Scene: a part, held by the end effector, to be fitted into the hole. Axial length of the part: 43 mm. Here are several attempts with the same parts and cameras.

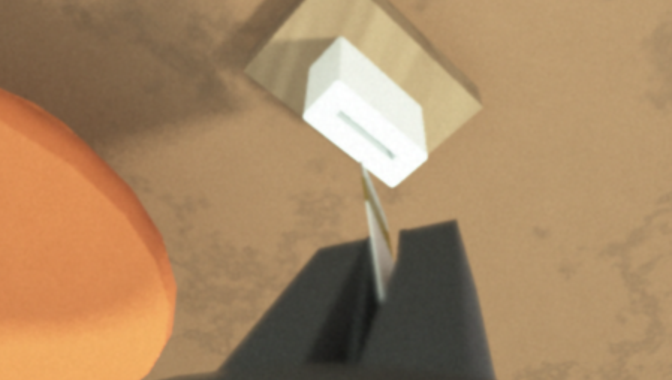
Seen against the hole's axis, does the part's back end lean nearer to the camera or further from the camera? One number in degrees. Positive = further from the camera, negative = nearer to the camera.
1
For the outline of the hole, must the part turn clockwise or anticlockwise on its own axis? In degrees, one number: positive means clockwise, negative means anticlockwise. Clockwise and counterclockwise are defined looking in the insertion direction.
-29
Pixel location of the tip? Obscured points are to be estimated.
(373, 190)
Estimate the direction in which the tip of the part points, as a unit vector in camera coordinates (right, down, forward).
[-0.15, -0.70, 0.69]

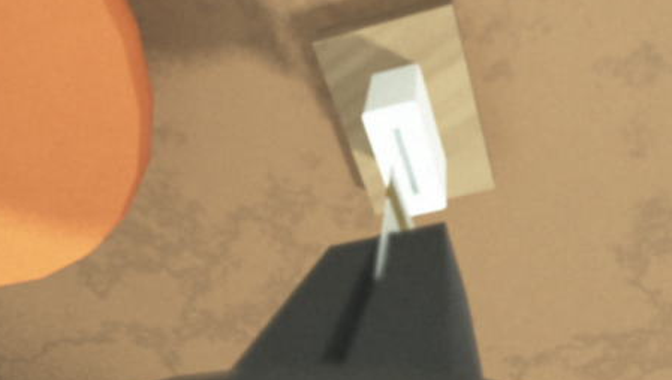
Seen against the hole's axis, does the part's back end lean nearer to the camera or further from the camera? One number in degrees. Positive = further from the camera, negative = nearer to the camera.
0
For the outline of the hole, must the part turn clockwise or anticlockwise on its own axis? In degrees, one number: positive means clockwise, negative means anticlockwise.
0
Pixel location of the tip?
(402, 197)
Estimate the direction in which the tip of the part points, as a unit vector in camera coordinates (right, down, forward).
[0.03, -0.62, 0.78]

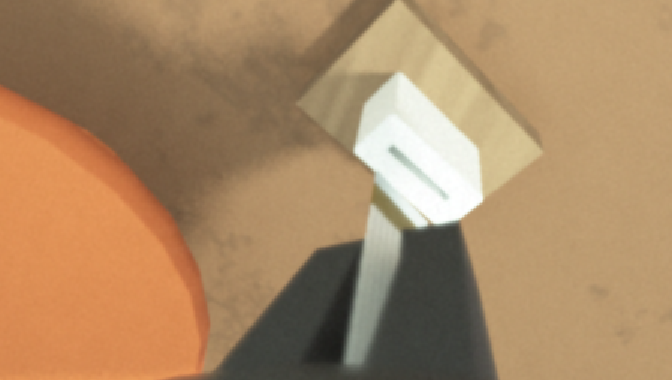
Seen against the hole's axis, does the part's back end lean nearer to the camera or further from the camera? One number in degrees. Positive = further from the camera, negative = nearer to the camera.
0
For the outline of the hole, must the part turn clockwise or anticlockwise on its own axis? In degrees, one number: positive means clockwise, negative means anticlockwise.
-6
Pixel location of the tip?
(402, 197)
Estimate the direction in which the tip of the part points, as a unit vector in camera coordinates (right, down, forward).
[0.03, -0.62, 0.78]

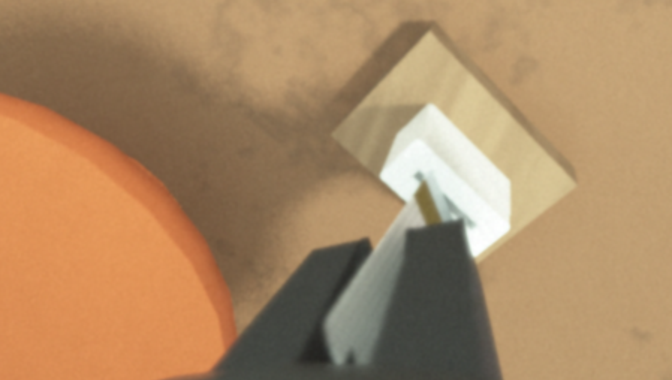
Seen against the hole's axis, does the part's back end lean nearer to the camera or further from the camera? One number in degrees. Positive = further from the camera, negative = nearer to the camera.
2
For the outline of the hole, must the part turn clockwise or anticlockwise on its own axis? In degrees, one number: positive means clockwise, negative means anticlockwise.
-24
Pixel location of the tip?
(445, 203)
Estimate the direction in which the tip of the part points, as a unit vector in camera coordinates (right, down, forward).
[0.29, -0.53, 0.80]

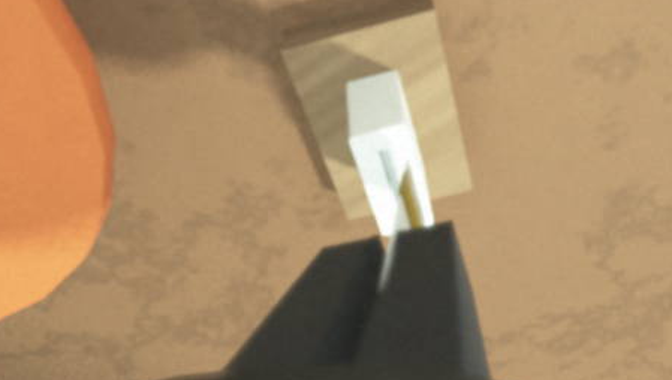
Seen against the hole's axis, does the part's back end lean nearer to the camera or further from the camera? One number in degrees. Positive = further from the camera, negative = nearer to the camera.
-4
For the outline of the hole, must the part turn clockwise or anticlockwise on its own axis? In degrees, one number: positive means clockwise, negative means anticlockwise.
0
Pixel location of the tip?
(416, 189)
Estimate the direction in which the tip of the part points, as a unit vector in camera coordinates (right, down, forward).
[0.09, -0.68, 0.73]

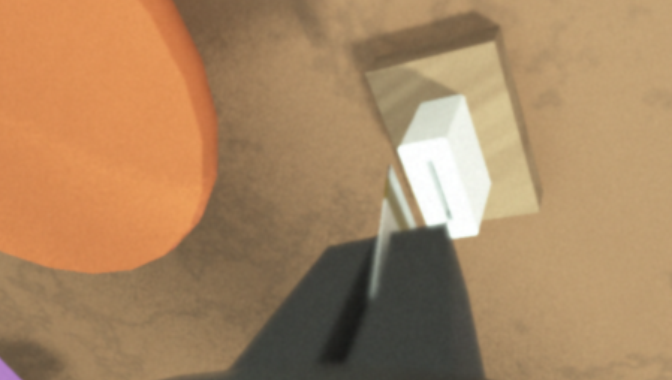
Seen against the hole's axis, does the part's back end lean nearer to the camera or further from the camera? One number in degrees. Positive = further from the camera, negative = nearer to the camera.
-7
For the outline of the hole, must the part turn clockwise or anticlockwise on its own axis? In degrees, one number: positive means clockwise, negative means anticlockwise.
0
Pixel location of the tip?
(402, 197)
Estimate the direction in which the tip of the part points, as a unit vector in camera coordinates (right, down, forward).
[0.03, -0.62, 0.78]

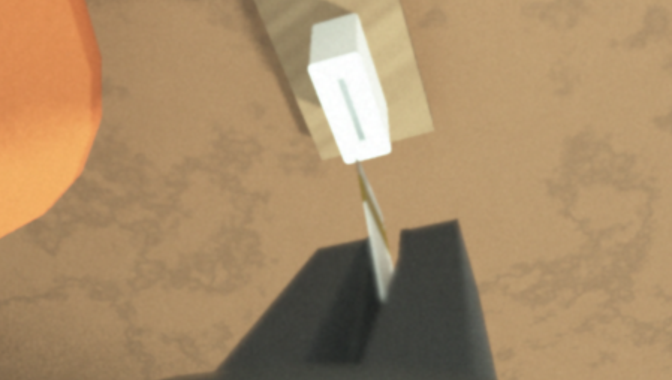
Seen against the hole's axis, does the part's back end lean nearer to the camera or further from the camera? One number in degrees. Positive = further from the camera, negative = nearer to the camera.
4
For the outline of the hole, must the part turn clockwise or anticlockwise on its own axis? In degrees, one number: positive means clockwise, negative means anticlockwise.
1
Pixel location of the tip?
(368, 186)
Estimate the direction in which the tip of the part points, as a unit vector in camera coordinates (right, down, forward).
[-0.18, -0.74, 0.65]
